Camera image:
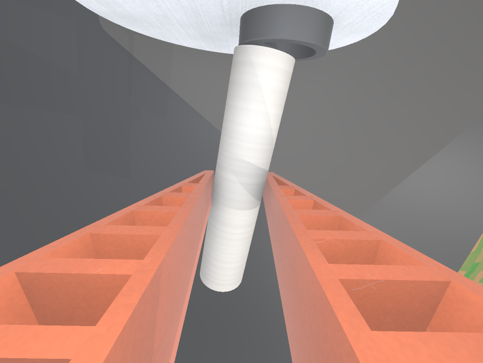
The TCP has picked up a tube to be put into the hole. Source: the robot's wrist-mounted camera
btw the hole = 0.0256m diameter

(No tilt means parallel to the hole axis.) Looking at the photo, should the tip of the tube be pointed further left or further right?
It should be pointed further left.
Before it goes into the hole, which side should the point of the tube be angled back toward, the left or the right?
It should be angled back toward the left.
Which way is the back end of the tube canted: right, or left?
It's canted left.
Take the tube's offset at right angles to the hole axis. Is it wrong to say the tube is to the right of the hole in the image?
Yes
